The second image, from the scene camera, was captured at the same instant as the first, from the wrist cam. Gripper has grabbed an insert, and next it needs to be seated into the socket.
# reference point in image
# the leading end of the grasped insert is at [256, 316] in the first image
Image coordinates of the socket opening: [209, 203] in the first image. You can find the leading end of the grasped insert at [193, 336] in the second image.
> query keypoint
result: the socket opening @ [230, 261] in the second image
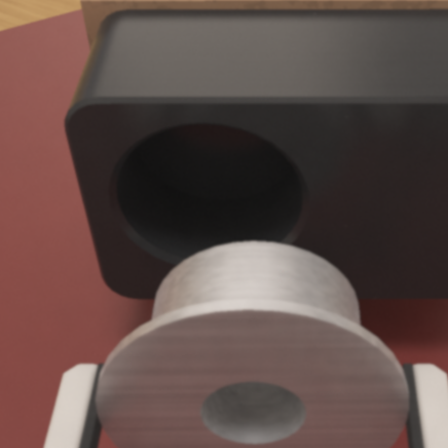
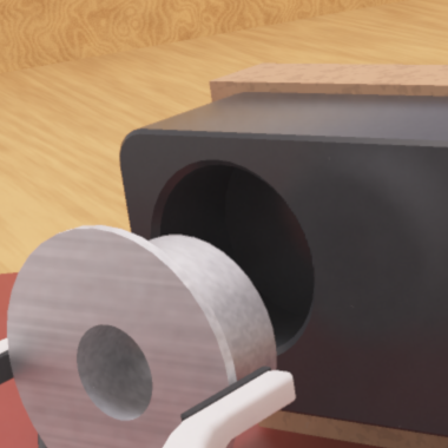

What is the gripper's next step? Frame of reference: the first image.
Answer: Swing the insert's tail end 2.3° farther from the camera, pivoting on its leading end. Move the insert 10.5 mm left and 4.3 mm closer to the camera. Then guide it straight in.
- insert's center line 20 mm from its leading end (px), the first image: [253, 411]
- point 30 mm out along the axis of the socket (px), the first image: [195, 323]
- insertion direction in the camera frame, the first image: [0.00, -0.67, 0.75]
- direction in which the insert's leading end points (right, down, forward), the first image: [-0.01, -0.64, 0.77]
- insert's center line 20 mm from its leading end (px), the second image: [116, 371]
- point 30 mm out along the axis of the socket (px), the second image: [123, 312]
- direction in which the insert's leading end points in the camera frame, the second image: [0.56, -0.30, 0.78]
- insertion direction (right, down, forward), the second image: [0.56, -0.33, 0.76]
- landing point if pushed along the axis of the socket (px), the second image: [275, 293]
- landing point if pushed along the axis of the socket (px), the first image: [260, 222]
